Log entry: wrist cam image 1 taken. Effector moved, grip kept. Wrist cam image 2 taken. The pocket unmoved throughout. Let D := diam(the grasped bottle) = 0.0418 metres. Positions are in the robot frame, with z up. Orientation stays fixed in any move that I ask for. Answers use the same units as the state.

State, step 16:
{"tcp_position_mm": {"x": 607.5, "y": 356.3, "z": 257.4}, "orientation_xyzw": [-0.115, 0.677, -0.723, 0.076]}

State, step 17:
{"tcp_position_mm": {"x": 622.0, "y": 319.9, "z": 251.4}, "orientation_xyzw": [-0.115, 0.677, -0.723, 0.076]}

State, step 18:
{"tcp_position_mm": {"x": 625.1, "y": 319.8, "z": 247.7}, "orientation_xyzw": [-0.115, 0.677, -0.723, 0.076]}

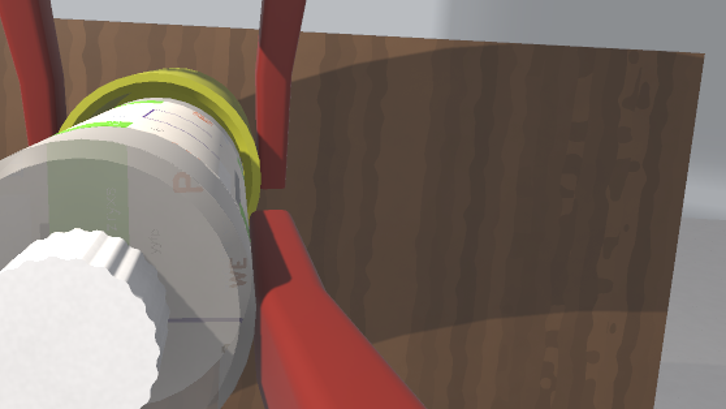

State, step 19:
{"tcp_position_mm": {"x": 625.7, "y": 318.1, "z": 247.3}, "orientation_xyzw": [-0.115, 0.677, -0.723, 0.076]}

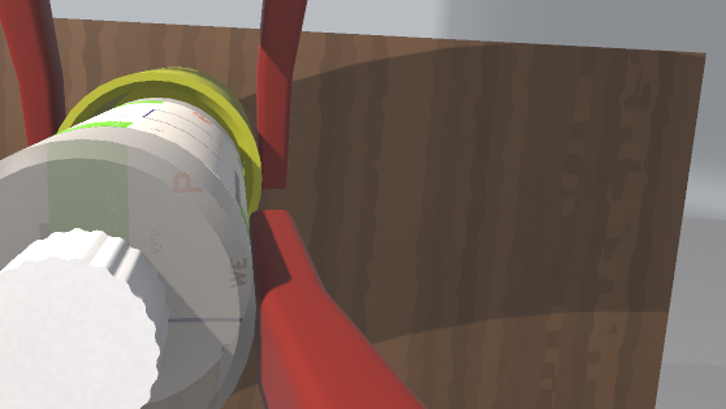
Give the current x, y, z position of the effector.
{"x": 625.7, "y": 318.1, "z": 247.3}
